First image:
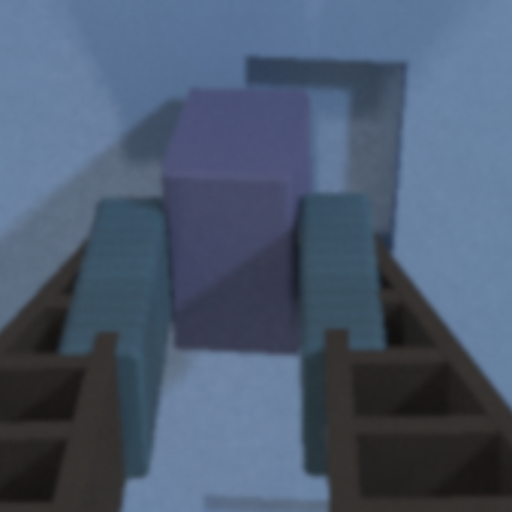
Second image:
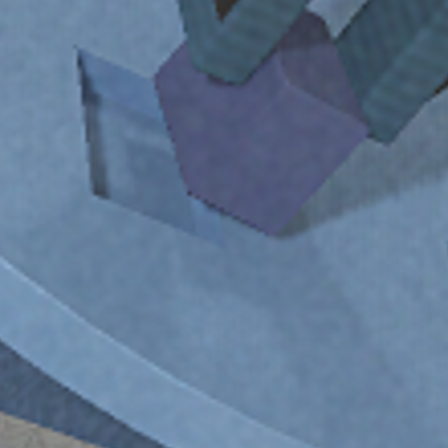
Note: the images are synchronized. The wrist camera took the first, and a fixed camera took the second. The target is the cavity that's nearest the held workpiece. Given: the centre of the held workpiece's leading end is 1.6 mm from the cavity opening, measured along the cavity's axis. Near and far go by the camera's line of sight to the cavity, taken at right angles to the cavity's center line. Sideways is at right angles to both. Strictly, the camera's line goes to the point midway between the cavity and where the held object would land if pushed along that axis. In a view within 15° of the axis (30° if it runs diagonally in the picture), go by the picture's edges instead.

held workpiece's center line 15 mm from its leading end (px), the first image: (236, 242)
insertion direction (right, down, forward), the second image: [-0.53, 0.65, 0.54]
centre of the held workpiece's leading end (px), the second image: (209, 158)
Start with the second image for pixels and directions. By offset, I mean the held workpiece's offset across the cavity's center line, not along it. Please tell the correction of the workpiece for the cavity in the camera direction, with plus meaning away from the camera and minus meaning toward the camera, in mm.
-4.2 mm
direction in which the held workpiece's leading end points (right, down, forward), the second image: [-0.61, 0.66, 0.43]
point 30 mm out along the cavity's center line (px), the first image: (325, 299)
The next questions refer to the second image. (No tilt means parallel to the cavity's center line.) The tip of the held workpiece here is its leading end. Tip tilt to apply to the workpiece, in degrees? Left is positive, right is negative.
-3°
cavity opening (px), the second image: (149, 145)
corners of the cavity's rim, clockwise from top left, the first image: (245, 55), (407, 62), (391, 274), (238, 268)
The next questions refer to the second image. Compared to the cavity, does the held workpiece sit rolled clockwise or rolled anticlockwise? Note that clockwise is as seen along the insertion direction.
anticlockwise
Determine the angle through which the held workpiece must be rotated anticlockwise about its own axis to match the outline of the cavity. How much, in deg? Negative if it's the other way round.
-4
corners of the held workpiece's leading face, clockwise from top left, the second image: (154, 84), (230, 124), (267, 234), (187, 195)
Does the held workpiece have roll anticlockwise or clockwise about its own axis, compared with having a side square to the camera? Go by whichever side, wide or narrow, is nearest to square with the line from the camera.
anticlockwise
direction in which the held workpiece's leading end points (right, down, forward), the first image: [0.13, -0.42, 0.90]
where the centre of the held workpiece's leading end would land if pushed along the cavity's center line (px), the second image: (203, 166)
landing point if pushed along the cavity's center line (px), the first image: (254, 167)
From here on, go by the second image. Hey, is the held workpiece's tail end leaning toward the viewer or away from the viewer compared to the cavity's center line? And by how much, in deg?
away, 7 degrees
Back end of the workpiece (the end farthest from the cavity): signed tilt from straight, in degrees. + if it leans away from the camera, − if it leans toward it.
7°
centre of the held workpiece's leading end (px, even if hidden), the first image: (253, 174)
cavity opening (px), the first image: (320, 168)
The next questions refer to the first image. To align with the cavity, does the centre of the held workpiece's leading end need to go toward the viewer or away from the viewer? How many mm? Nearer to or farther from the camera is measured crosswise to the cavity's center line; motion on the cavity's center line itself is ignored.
toward, 0.1 mm
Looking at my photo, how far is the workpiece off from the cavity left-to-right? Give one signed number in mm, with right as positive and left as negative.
-8.3 mm
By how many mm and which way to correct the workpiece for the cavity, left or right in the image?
8.3 mm right
